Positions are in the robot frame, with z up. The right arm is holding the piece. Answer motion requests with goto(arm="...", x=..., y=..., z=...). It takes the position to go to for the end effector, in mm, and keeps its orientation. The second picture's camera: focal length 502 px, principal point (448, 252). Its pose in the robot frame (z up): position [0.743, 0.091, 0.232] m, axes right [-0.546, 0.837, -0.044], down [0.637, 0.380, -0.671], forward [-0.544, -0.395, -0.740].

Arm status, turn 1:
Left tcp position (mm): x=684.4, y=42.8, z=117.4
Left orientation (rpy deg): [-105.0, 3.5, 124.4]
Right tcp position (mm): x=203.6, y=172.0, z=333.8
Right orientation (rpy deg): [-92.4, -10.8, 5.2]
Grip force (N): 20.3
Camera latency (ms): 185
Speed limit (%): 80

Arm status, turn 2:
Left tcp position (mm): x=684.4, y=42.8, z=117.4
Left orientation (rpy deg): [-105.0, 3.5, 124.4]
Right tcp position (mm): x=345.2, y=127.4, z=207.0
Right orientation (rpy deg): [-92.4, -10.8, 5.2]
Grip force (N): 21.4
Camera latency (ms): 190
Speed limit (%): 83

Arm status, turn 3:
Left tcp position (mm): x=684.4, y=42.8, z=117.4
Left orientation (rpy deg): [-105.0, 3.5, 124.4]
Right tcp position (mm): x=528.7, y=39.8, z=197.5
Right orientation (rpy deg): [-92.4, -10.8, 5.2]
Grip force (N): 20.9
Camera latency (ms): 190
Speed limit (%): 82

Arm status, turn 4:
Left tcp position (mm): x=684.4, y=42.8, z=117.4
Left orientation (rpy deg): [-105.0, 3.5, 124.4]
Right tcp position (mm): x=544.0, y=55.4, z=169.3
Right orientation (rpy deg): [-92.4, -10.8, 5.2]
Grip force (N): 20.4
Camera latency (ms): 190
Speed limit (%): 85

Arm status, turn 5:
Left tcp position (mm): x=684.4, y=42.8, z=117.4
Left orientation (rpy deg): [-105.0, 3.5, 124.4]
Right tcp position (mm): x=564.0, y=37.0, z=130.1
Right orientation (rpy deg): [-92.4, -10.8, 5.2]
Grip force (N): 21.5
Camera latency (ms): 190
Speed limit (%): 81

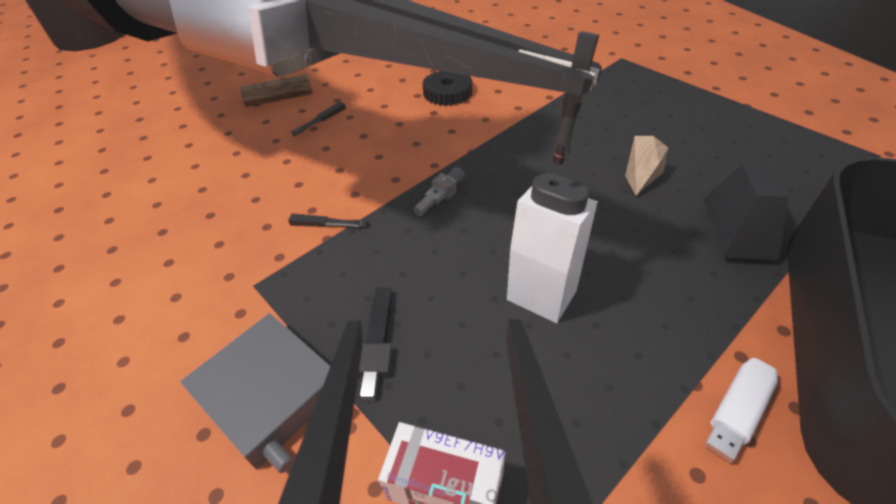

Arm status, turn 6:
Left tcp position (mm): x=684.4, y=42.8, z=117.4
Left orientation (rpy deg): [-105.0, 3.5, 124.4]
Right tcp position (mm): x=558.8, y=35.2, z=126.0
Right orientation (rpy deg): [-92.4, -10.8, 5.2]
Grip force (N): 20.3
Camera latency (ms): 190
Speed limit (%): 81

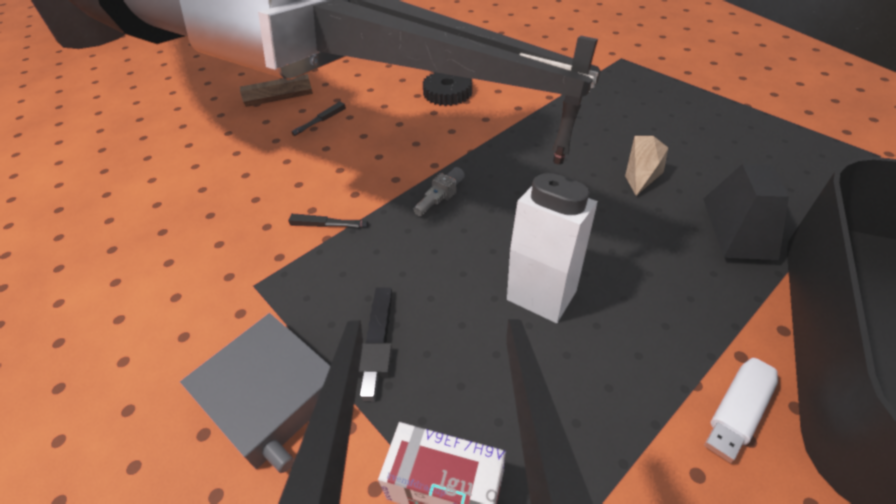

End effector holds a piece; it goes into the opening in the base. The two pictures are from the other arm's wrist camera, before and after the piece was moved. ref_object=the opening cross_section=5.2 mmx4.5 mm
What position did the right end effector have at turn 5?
x=564.0, y=37.0, z=130.1
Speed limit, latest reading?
81%
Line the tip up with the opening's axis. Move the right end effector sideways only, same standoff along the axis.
goto(arm="right", x=558.9, y=35.3, z=126.0)
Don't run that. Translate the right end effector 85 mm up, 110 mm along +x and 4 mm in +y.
goto(arm="right", x=668.8, y=39.2, z=211.0)
